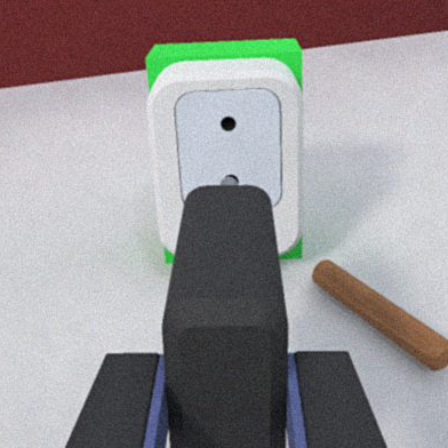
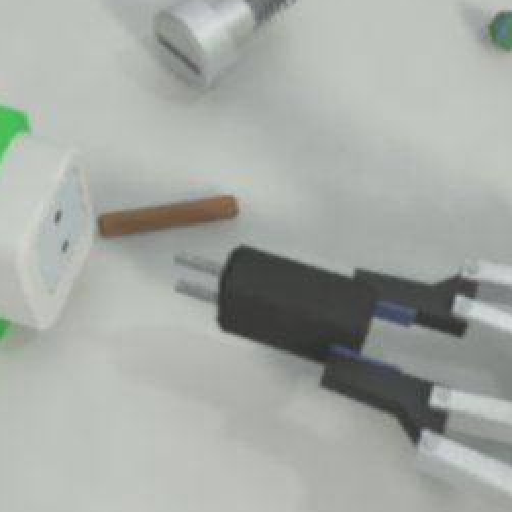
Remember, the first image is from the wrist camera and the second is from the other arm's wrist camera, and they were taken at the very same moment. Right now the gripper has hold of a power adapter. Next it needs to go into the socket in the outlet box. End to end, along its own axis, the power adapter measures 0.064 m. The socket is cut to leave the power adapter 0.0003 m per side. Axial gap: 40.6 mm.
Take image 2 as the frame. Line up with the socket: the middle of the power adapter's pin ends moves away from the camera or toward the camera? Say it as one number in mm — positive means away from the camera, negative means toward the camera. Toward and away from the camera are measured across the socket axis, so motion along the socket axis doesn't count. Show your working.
Image 2: tip at (176, 271), socket at (61, 232)
Image 1: tip at (229, 219), socket at (229, 153)
Let g be the gap along the axis, d the offset away from image 2's camera, and s the offset downward in image 2
s ≈ 1.2 mm
In image 2 it looks 39.5 mm out along the axis: 0.95 g + 0.3 d = 39.5
In image 1 it looks 16.5 mm out along the axis: 0.34 g + 0.82 d + 0.47 s = 16.5
Solving: g = 40.8 mm, d = 2.5 mm
=> -2.5

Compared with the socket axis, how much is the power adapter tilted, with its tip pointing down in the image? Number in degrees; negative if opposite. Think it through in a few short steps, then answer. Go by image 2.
Tip at (176, 271)
50 mm back along its center line: (323, 318)
If it were straight, that would be at (323, 318)
The difference has a component of 0.0 px down in the image
At about 3.13 px/mm, that's 0.0 / 3.13 = 0.0 mm
Its back end leans asin(0.0 / 50) = 0° that way
=> 0

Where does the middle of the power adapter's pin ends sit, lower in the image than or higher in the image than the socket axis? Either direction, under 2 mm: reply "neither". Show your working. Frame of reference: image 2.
Tip at (176, 271), socket at (61, 232)
Gap along the axis ≈ 40.6 mm
Pushed straight in, it lands at (63, 236)
Its miss has a component of 3.6 px down in the image
Scale that way ≈ 2.98 px/mm
Offset = 3.6 / 2.98 = 1.2 mm
=> neither

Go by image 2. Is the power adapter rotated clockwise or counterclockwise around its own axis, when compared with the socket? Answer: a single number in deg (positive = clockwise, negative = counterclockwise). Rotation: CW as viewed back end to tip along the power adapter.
2
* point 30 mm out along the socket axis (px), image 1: (229, 191)
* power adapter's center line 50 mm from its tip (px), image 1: (227, 346)
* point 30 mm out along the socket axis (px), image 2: (145, 258)
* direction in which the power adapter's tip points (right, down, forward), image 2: [-0.94, -0.29, 0.18]
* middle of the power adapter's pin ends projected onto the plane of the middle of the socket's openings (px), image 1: (230, 161)
